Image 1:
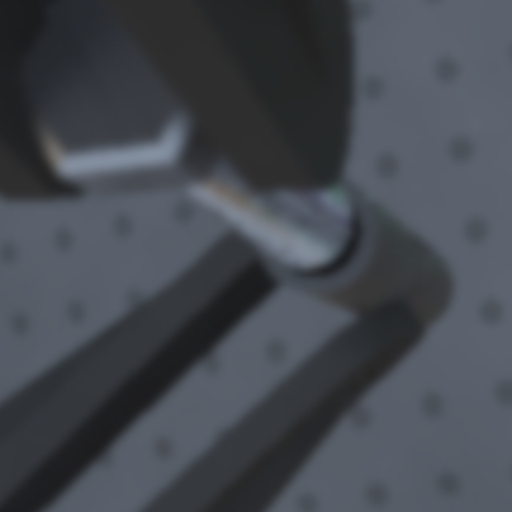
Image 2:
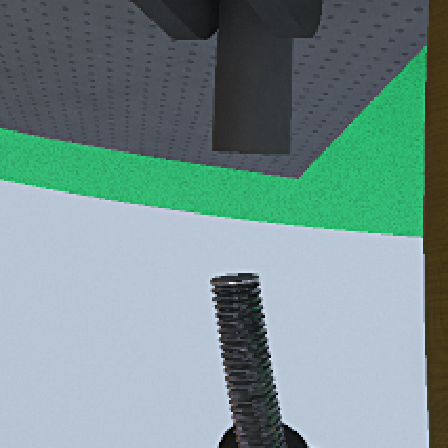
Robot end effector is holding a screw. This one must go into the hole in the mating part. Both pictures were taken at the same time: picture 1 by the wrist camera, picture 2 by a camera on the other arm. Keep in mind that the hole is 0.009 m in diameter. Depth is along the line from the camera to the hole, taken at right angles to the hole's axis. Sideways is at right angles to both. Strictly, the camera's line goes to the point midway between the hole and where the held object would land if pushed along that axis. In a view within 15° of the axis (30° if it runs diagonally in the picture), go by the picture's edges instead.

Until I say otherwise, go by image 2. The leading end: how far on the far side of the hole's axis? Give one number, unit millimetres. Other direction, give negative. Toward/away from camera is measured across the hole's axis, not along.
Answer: 3.0
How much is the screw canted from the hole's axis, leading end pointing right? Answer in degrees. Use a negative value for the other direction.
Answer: -6
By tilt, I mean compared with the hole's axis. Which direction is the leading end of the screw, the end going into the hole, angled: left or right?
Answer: left
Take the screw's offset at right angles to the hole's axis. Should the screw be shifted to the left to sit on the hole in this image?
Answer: No
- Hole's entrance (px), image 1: (316, 232)
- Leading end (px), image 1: (308, 222)
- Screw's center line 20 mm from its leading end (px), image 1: (231, 160)
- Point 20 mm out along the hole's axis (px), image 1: (264, 201)
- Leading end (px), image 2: (234, 277)
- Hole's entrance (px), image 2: (251, 153)
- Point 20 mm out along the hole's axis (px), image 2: (252, 286)
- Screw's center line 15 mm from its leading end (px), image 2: (248, 370)
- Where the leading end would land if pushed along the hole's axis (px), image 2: (234, 152)
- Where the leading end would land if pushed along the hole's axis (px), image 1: (353, 249)
